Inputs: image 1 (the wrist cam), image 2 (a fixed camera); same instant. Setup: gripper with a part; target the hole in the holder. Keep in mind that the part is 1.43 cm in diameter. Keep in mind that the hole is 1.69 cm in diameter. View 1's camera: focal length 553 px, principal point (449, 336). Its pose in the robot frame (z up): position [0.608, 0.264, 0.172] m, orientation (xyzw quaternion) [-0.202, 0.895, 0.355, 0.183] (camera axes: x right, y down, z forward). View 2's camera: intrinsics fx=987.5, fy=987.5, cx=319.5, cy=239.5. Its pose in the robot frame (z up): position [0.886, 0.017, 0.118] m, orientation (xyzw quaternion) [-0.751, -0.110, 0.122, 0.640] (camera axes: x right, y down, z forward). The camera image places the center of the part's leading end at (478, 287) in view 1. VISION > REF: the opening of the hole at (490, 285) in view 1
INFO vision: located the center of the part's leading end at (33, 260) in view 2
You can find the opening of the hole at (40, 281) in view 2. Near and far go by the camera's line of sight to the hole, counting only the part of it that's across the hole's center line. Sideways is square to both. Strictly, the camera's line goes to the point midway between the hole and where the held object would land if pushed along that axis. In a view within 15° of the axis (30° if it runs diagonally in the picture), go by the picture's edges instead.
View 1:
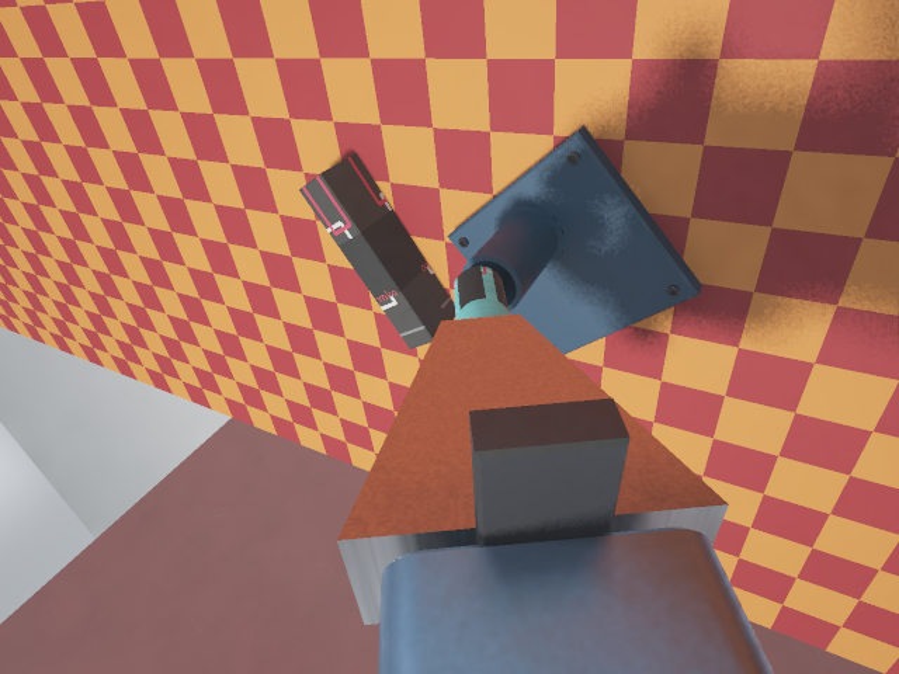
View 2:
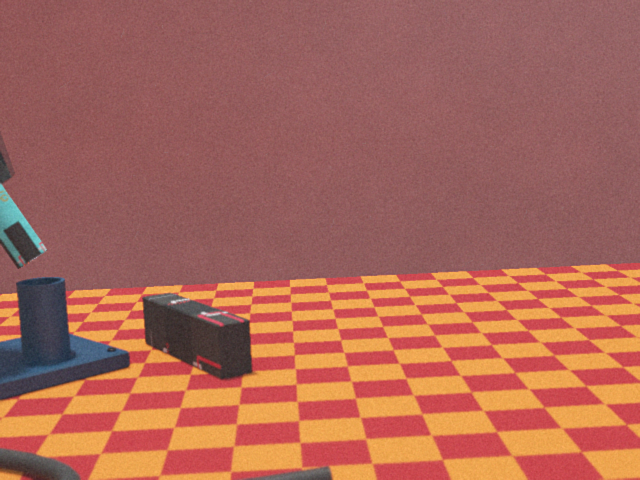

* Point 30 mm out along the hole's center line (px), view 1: (444, 340)
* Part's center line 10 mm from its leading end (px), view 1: (481, 306)
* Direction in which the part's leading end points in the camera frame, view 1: [-0.04, -0.61, 0.79]
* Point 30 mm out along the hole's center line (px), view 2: (34, 211)
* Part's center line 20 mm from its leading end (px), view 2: (5, 220)
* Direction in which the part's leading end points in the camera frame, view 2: [0.54, 0.83, 0.13]
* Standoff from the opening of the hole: 10.3 mm
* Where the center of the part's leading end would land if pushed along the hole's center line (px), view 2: (35, 284)
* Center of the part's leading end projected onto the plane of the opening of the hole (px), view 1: (492, 270)
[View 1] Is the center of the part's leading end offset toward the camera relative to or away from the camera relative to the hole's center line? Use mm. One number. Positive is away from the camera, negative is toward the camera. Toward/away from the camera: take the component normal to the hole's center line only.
-5.0
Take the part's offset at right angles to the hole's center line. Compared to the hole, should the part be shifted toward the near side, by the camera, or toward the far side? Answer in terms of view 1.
Toward the far side, 5.0 mm.
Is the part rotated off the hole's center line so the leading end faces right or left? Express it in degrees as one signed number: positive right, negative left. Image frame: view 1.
-25
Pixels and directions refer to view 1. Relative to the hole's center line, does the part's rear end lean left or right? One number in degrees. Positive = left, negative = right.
-25
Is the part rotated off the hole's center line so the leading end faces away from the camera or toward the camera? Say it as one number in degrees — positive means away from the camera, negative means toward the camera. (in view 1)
18
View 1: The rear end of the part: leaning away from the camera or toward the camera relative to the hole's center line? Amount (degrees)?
Toward, 18°
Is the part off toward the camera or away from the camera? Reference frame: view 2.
toward the camera
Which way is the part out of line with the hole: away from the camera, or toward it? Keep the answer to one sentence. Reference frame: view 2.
It is out of line toward the camera.
